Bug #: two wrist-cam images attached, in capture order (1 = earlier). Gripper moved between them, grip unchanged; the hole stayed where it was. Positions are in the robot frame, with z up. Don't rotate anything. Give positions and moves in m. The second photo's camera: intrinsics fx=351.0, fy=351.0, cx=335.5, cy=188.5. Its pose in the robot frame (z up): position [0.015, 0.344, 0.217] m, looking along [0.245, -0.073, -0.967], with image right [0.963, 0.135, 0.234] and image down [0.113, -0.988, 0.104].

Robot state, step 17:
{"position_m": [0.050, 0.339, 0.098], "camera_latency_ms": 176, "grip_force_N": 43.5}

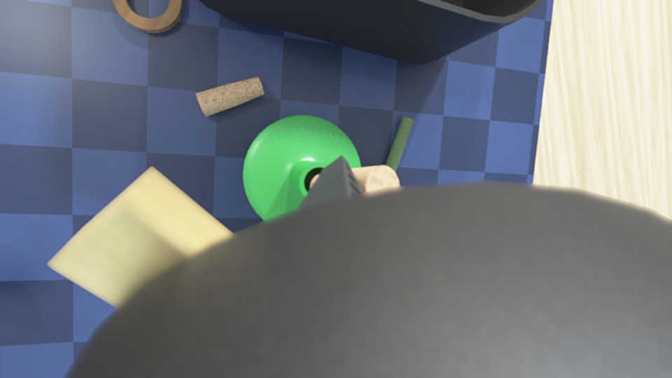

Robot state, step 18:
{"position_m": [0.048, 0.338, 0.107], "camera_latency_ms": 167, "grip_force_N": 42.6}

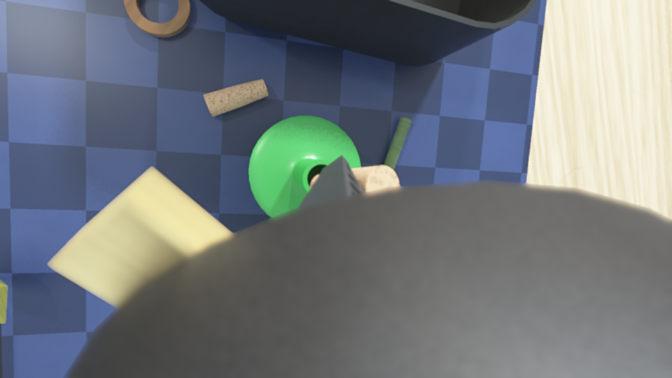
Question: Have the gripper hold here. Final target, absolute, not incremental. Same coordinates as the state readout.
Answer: [0.048, 0.338, 0.107]

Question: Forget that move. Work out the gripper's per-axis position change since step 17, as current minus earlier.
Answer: [-0.002, -0.001, 0.009]

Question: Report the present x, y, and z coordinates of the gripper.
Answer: [0.048, 0.338, 0.107]
